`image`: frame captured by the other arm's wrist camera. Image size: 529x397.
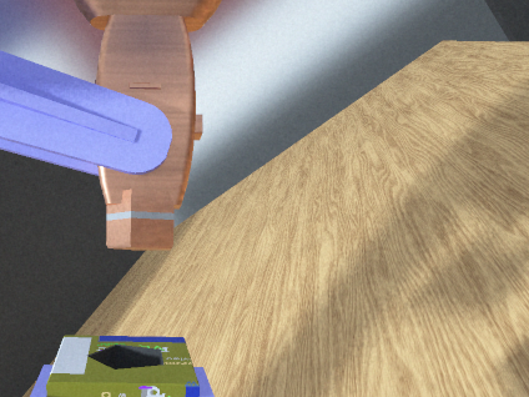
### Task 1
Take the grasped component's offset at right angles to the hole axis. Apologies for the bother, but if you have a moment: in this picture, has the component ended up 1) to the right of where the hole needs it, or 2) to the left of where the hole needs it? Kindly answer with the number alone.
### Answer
1

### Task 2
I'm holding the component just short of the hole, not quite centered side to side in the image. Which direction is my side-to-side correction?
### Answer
Leftward.

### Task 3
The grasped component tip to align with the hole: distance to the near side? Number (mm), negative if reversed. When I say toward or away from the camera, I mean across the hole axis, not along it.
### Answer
0

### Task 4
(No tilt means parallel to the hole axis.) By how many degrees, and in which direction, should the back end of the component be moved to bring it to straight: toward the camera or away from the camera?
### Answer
10°, toward the camera
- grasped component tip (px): (142, 248)
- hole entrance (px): (128, 356)
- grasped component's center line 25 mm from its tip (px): (144, 147)
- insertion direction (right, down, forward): [-0.03, 0.98, 0.20]
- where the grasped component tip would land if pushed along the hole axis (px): (140, 356)
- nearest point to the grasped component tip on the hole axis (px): (130, 248)
